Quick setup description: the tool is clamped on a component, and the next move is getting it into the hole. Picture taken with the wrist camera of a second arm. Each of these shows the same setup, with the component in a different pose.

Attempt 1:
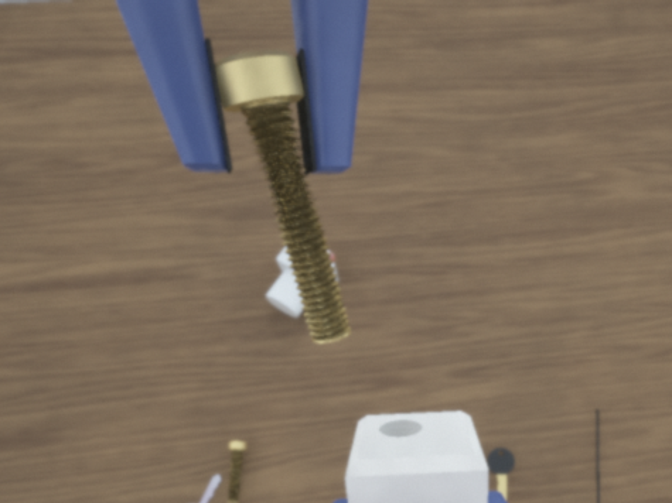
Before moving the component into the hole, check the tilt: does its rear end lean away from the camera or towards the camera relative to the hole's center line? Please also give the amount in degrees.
towards, 6 deg
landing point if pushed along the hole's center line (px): (342, 428)

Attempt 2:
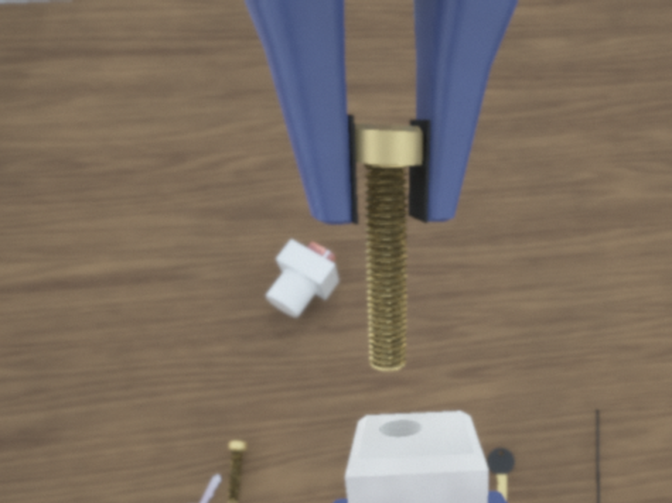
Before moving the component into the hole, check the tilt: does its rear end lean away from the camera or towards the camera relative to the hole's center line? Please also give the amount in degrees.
towards, 9 deg
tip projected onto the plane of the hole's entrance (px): (391, 414)

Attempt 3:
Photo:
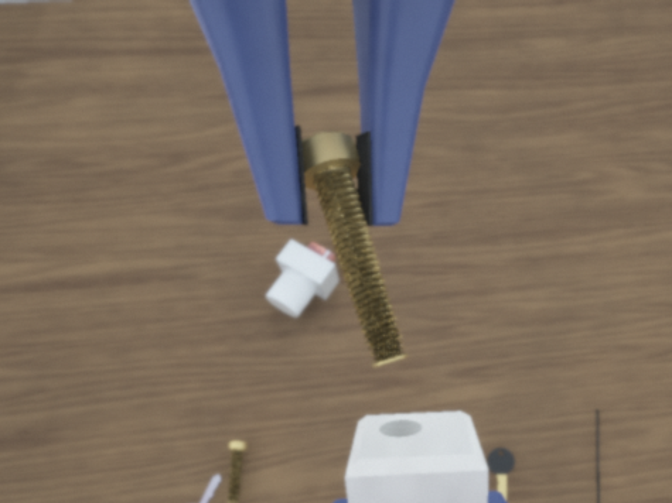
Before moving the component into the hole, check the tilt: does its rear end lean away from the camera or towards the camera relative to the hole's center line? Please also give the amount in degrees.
away, 16 deg
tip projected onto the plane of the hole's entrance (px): (394, 421)

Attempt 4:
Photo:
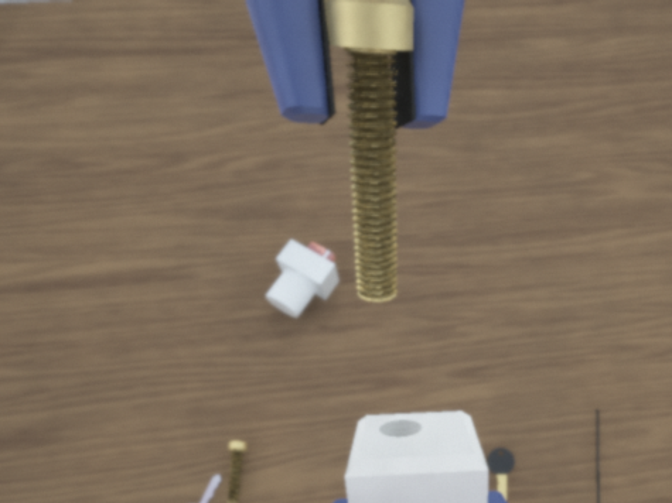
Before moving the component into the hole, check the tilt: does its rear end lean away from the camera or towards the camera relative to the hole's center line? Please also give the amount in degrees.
towards, 17 deg
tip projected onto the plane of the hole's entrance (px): (386, 419)

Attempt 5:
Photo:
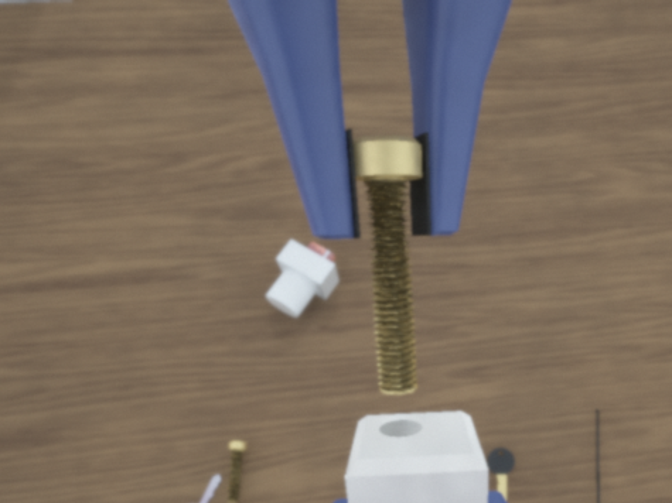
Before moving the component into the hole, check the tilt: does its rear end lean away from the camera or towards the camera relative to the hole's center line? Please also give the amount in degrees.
0 deg
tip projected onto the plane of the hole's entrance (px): (400, 428)

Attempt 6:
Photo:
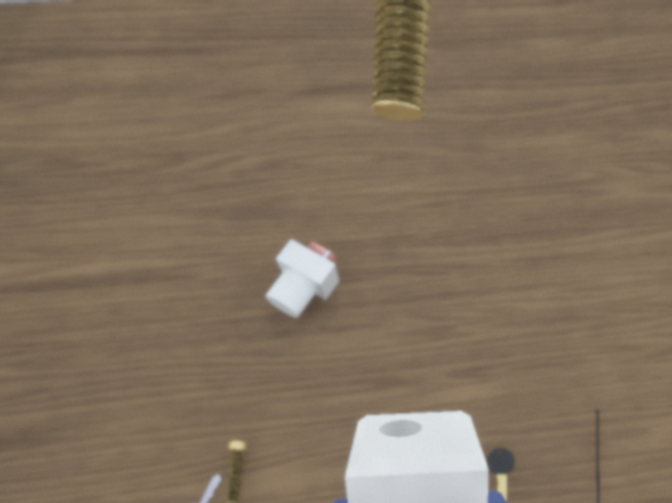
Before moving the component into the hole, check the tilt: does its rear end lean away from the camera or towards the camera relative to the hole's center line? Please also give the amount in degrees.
away, 4 deg
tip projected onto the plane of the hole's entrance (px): (413, 439)

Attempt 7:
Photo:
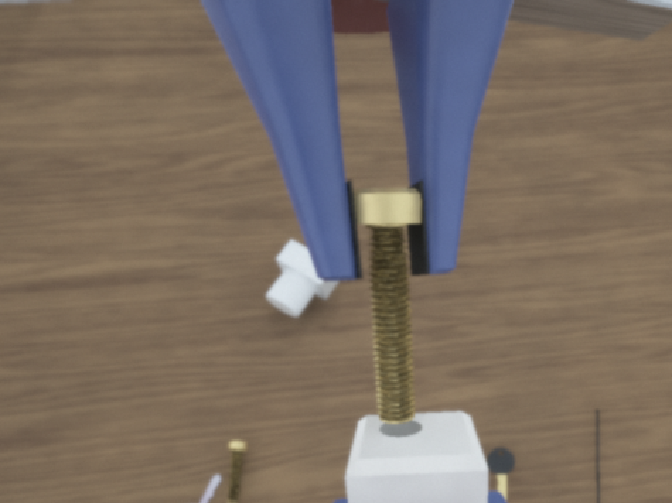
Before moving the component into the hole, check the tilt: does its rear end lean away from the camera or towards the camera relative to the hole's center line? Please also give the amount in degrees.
0 deg
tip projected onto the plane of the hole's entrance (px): (397, 424)

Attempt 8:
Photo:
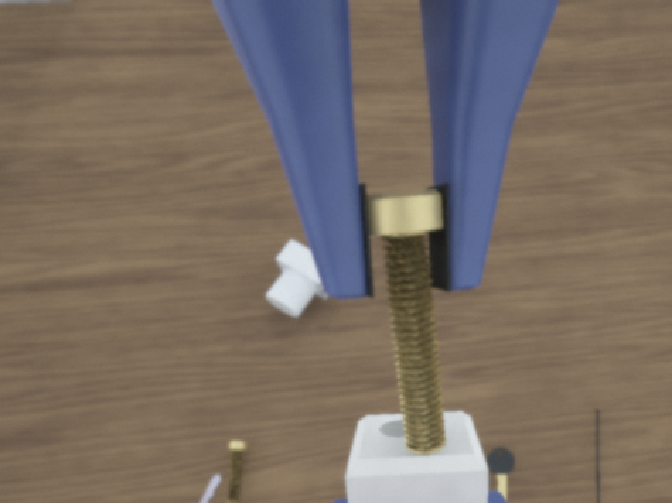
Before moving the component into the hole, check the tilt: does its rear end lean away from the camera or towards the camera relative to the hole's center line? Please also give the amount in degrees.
towards, 1 deg
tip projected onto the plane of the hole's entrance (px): (426, 447)
